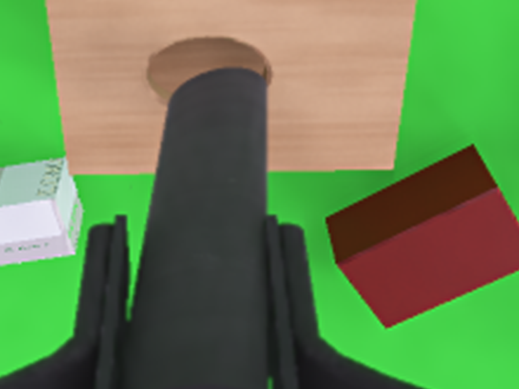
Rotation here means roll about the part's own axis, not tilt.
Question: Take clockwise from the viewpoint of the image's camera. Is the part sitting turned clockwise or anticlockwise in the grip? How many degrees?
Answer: 27° anticlockwise
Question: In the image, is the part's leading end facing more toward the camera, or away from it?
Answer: away
